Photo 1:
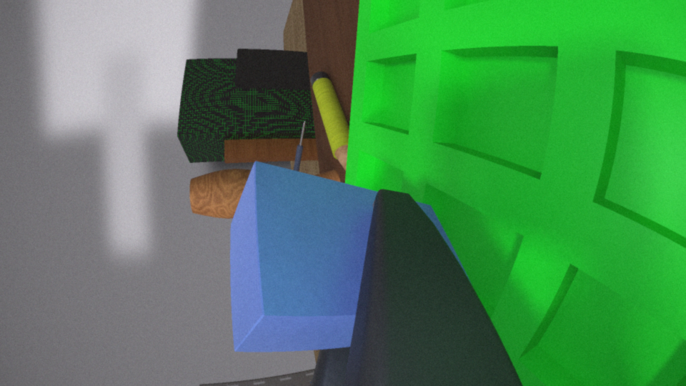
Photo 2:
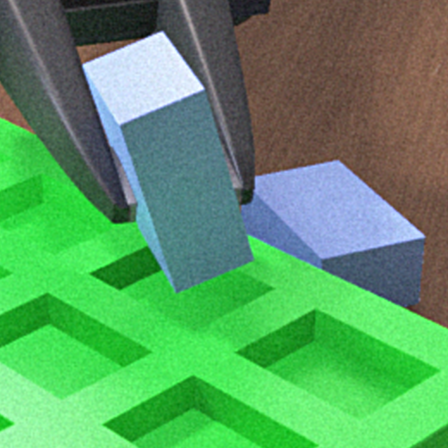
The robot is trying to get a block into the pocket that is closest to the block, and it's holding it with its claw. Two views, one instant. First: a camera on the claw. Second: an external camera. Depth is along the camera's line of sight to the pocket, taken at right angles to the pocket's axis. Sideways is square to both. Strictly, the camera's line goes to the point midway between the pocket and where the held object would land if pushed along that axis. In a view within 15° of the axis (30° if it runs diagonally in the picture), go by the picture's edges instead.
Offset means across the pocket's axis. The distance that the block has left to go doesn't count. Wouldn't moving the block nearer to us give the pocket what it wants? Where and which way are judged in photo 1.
Yes

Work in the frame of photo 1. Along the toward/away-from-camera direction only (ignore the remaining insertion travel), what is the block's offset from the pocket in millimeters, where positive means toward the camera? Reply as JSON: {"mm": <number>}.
{"mm": -3.2}

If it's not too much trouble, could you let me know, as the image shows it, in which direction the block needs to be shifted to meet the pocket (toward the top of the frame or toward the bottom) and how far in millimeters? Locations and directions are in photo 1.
Toward the top of the frame, 3.2 mm

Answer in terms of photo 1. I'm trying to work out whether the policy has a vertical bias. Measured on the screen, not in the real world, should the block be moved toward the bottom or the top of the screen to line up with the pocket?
Top

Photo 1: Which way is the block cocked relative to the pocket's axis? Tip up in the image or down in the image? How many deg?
Down, 10.3°

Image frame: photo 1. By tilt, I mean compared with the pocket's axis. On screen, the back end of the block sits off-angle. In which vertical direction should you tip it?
Down

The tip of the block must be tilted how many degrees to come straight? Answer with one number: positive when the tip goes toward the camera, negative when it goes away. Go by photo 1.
+13.6°

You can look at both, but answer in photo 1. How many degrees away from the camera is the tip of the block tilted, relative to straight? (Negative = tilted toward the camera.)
13.6°

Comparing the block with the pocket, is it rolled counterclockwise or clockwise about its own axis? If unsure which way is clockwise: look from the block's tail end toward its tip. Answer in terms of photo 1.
Clockwise

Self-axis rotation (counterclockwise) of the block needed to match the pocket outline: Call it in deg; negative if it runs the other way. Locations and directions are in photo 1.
26.4
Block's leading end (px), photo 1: (428, 270)
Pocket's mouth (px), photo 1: (456, 251)
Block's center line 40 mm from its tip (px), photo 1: (282, 261)
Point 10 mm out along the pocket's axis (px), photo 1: (427, 257)
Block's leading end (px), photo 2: (195, 244)
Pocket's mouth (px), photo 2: (180, 281)
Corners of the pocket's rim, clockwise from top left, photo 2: (87, 273), (168, 235), (276, 288), (194, 331)
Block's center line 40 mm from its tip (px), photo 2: (151, 105)
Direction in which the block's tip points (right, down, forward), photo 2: [0.27, 0.71, 0.65]
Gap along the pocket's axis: 8.3 mm
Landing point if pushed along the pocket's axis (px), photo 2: (195, 274)
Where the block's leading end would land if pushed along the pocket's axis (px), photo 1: (451, 264)

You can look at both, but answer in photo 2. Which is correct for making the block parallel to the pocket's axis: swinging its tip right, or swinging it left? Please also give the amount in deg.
Left, 14.4°

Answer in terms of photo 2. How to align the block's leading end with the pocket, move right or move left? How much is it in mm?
Left, 3.5 mm

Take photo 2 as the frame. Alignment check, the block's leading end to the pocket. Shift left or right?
Left
